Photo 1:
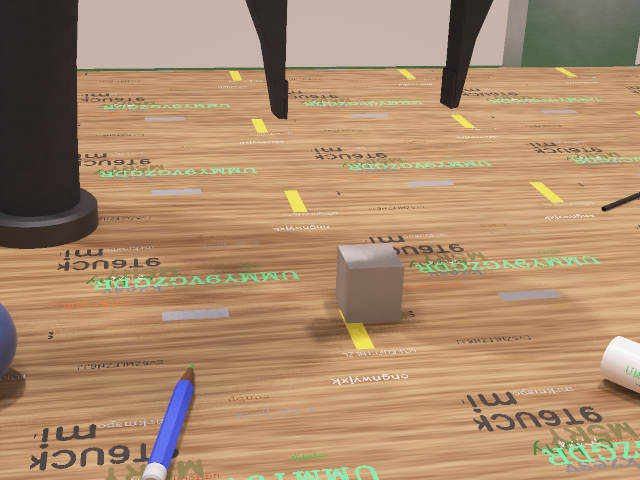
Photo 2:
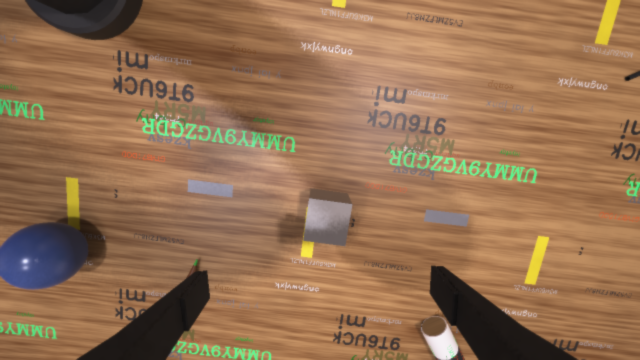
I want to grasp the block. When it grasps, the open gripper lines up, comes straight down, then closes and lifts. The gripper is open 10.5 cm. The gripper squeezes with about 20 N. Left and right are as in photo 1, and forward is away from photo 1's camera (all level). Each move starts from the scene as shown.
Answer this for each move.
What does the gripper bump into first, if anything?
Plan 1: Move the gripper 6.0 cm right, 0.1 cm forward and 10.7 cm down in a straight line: The block
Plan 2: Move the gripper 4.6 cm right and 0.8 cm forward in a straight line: Nothing
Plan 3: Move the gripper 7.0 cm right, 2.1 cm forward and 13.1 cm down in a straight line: The block
